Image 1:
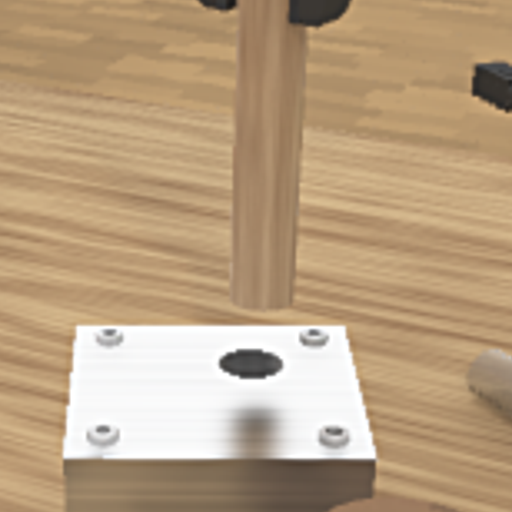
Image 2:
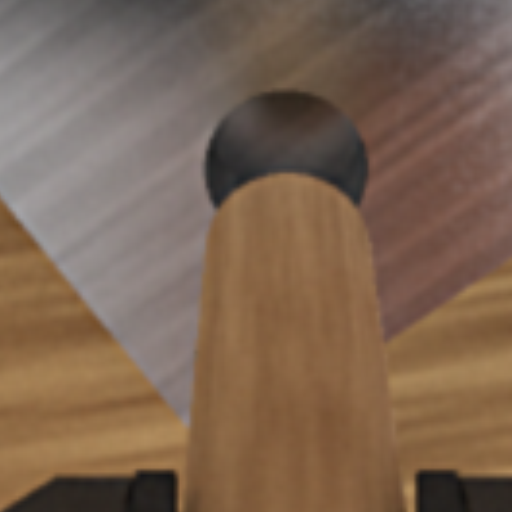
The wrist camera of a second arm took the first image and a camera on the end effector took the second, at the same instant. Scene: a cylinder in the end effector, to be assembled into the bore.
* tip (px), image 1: (261, 297)
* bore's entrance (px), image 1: (251, 363)
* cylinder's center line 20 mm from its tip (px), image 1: (266, 176)
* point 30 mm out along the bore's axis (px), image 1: (258, 184)
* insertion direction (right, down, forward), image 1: [0.01, 0.86, 0.50]
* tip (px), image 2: (287, 252)
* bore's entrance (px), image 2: (286, 169)
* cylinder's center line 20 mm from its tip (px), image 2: (290, 364)
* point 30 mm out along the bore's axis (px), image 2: (286, 319)
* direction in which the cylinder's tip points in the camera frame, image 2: [-0.01, -0.33, 0.95]
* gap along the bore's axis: 11 mm
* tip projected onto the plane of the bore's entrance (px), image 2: (287, 204)
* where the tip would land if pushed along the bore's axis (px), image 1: (258, 358)

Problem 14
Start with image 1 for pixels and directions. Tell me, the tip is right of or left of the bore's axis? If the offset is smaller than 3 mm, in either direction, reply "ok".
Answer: ok

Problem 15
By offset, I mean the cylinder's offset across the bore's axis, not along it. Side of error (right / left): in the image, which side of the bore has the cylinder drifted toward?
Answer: Right

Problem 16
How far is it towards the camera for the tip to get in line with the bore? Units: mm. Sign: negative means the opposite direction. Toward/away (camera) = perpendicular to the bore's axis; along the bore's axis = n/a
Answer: 2

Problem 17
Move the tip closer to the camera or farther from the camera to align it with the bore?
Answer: closer
